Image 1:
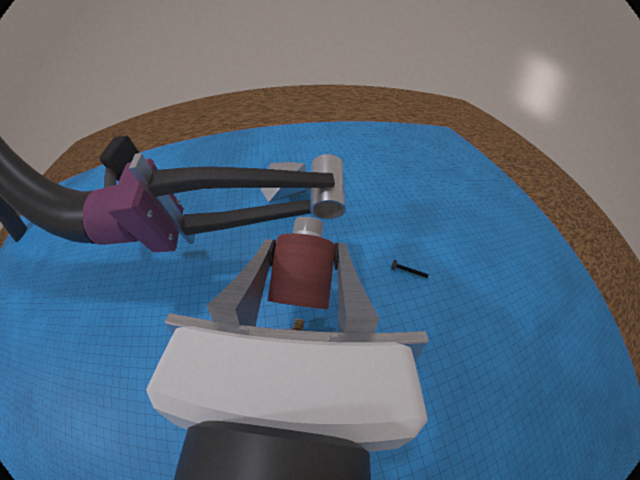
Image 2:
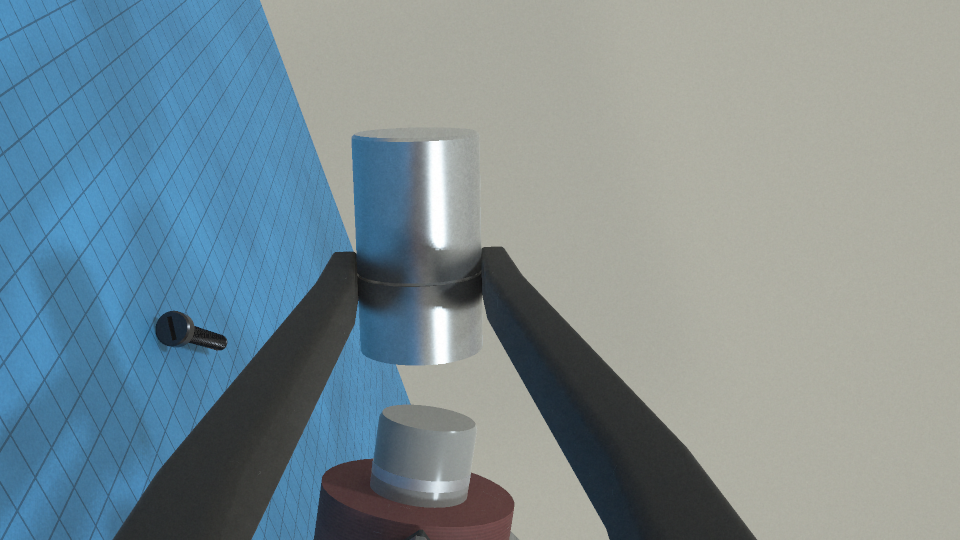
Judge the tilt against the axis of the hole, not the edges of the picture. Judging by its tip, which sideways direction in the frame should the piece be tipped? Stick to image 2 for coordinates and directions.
Left
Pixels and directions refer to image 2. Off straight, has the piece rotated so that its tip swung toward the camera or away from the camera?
Away from the camera
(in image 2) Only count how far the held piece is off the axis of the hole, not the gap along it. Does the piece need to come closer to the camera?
No.
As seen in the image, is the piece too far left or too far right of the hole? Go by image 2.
Too far right
